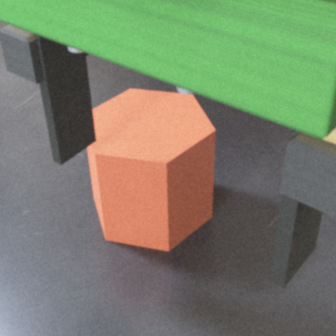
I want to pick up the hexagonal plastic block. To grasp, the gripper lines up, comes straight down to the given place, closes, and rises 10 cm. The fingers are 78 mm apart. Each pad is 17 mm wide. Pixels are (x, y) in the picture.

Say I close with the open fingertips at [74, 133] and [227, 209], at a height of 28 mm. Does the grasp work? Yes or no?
Yes
